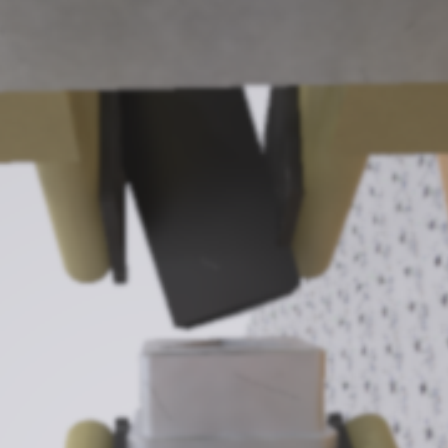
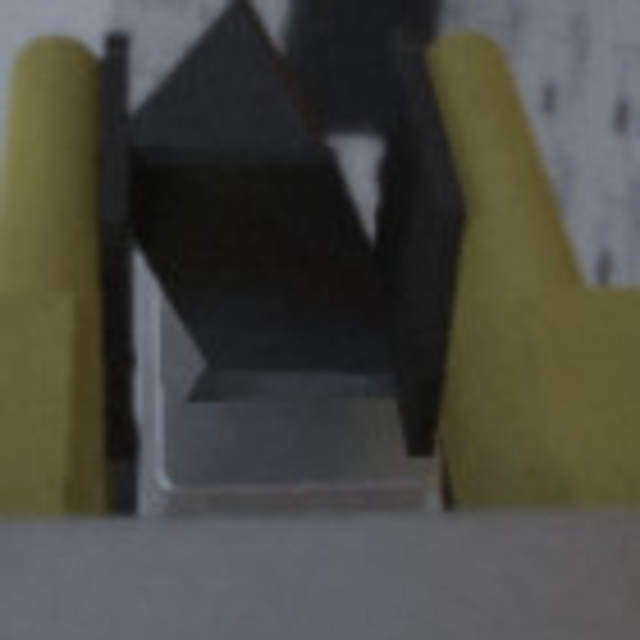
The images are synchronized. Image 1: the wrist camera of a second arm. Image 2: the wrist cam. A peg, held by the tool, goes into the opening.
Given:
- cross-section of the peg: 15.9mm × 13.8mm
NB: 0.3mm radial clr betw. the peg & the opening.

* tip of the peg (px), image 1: (243, 312)
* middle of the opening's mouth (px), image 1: (226, 343)
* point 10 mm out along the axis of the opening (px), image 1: (225, 259)
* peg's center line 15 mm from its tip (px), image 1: (205, 191)
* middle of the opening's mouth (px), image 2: (291, 339)
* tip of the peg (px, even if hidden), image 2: (323, 322)
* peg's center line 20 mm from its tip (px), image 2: (258, 181)
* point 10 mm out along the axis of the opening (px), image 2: (301, 284)
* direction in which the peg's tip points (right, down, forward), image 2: [0.28, 0.53, 0.80]
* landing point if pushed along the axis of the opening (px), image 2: (319, 341)
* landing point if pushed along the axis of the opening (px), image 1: (243, 343)
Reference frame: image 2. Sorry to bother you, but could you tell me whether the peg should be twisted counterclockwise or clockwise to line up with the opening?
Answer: Counterclockwise
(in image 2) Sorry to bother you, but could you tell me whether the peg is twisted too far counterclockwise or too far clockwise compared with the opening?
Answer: Clockwise
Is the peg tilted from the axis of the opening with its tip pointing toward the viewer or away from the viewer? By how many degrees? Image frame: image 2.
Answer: toward, 1.1°
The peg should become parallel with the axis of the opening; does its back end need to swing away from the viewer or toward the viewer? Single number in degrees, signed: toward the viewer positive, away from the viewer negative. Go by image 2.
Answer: +1.1
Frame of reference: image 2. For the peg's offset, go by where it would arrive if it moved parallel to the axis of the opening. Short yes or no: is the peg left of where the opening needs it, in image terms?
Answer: No
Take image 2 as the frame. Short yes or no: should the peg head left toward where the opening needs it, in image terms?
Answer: Yes
